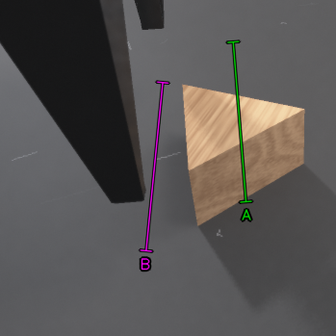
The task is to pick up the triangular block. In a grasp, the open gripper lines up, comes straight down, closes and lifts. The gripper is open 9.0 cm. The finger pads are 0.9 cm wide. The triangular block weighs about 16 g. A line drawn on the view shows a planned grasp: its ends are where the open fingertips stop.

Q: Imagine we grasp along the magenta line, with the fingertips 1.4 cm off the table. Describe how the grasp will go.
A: The fingers miss it, and close on air.
